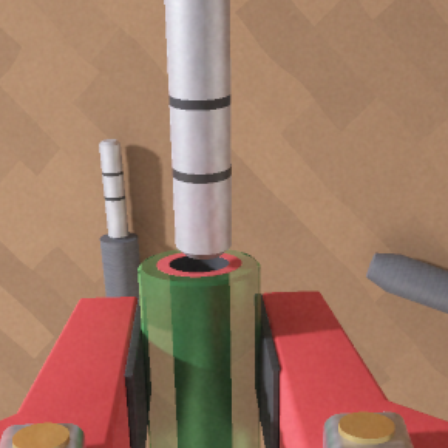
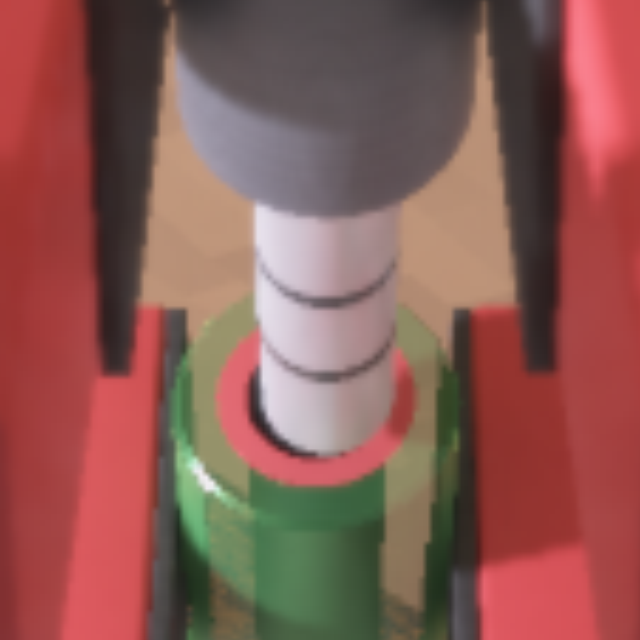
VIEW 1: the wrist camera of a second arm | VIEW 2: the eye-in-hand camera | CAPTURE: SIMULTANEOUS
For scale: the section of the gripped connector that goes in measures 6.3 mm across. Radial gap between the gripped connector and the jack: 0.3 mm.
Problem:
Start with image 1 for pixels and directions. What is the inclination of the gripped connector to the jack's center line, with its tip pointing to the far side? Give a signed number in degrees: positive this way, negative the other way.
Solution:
7
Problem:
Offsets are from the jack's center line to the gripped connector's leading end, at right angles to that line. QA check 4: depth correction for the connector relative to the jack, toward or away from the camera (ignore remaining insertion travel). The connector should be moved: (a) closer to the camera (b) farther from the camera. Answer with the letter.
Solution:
b
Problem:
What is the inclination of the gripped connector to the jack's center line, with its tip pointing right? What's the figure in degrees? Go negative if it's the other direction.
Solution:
0
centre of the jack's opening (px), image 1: [199, 263]
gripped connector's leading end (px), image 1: [204, 251]
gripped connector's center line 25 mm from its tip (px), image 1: [197, 14]
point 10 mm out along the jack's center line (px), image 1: [196, 177]
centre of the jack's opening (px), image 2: [316, 397]
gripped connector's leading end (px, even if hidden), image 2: [327, 400]
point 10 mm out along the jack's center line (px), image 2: [315, 285]
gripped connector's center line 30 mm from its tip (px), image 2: [327, 85]
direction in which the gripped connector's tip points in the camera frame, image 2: [-0.03, 0.55, 0.83]
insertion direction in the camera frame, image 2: [-0.03, 0.65, 0.76]
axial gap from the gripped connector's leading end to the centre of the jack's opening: 1.8 mm
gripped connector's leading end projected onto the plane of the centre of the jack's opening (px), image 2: [328, 419]
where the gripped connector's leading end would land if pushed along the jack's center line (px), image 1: [204, 266]
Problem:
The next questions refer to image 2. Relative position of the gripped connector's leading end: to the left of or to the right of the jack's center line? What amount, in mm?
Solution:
right, 0.6 mm
